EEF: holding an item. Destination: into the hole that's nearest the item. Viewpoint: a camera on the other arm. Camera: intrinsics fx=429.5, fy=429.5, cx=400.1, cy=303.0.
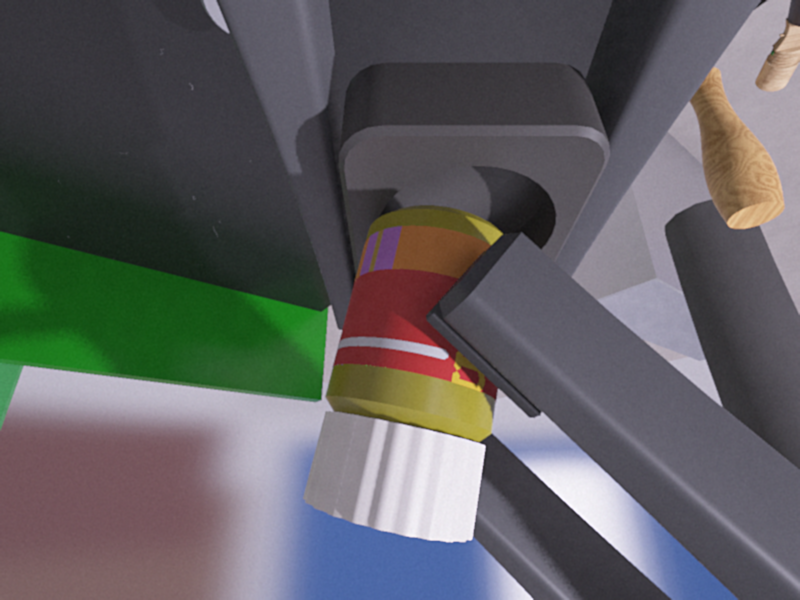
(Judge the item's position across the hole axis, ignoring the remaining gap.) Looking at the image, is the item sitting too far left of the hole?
Yes
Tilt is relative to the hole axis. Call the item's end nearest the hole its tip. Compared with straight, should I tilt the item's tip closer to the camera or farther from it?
Farther from the camera.
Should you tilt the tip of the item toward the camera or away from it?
away
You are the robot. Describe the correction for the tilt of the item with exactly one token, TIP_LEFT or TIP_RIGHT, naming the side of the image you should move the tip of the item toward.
TIP_LEFT
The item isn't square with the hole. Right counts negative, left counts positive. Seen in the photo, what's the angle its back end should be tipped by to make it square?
-14°
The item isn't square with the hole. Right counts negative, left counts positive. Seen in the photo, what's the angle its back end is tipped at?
14°
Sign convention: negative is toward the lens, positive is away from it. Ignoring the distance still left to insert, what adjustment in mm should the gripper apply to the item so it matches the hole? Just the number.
3.2
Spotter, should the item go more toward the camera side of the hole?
No
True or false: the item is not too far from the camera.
True
